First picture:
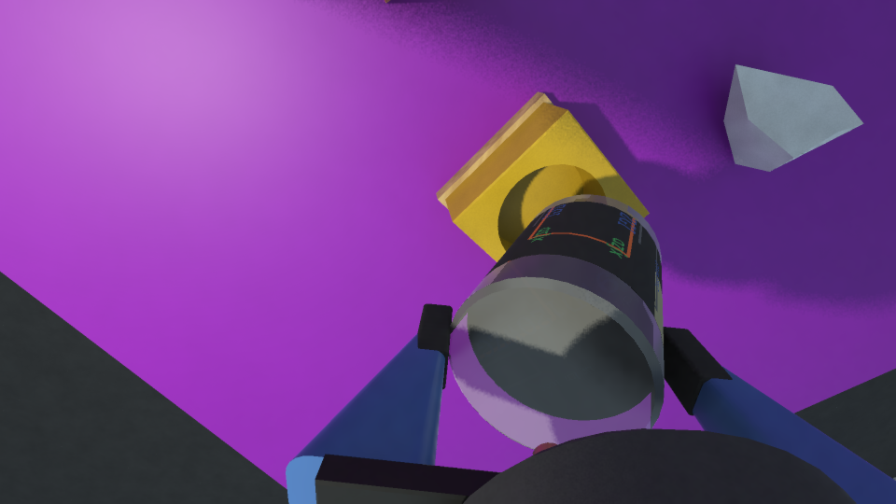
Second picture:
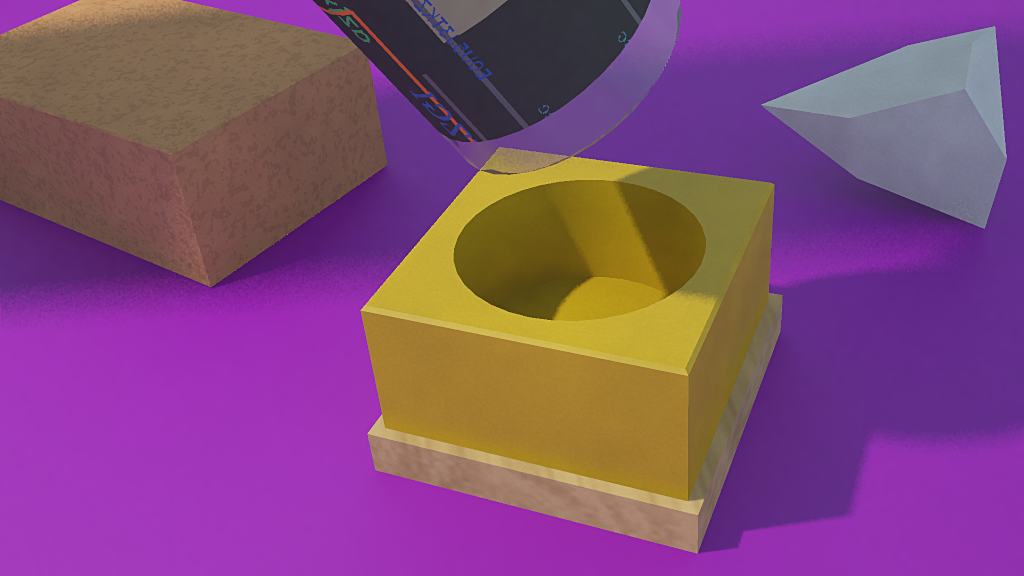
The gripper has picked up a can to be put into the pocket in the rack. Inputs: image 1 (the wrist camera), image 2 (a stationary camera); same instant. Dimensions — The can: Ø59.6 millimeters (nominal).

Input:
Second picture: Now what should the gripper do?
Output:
Swing the can's tail end 30° right and 12° farther from the camera, pivoting on its leading end. Then slide it straight in.
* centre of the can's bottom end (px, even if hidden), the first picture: [587, 257]
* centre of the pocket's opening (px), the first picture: [552, 220]
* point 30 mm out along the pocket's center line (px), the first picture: [573, 242]
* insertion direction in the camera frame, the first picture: [-0.11, -0.44, 0.89]
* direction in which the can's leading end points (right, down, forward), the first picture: [0.43, -0.37, 0.82]
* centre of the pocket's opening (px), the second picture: [578, 244]
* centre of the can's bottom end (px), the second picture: [567, 75]
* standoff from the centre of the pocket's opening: 45.9 mm
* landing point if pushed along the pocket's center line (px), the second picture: [578, 244]
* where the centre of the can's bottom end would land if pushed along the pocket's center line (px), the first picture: [552, 220]

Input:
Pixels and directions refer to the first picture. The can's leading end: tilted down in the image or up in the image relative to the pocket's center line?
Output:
down
